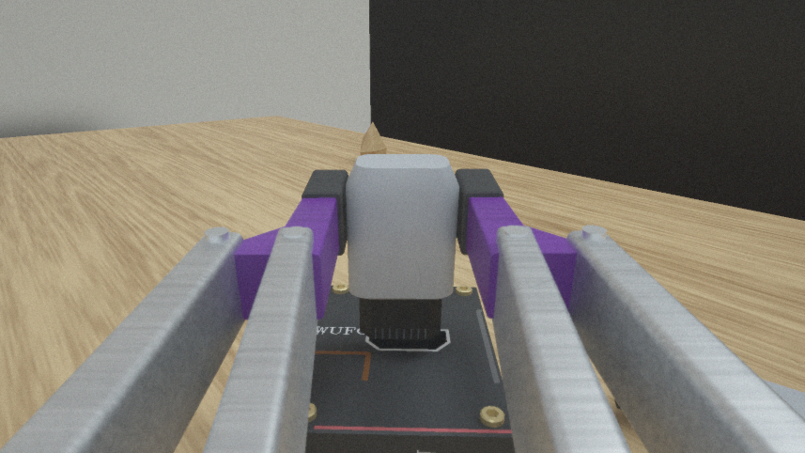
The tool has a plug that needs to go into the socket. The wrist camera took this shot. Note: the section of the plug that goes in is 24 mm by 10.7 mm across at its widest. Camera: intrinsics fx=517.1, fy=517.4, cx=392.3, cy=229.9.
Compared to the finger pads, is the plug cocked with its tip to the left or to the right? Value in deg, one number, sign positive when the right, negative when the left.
-1
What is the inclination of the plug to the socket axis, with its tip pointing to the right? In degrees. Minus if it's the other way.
0
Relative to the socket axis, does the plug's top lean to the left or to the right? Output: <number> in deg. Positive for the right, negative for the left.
0
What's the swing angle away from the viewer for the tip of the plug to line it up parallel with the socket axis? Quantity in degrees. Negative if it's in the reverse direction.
-4
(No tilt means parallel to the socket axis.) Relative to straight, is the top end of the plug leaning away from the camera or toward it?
It leans 4 degrees toward the camera.
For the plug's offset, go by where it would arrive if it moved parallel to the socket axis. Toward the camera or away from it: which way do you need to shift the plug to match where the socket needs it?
Away
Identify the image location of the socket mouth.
(407, 339)
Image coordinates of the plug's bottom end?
(400, 329)
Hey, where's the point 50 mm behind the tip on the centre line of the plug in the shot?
(402, 168)
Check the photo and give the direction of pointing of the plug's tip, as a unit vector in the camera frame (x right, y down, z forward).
[-0.01, 0.92, 0.40]
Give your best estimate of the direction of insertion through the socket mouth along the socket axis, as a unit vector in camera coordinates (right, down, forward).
[0.00, 0.94, 0.33]
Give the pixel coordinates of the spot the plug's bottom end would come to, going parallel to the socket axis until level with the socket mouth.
(400, 348)
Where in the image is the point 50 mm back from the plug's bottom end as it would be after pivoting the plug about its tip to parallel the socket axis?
(401, 165)
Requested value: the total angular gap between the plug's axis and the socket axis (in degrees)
4°
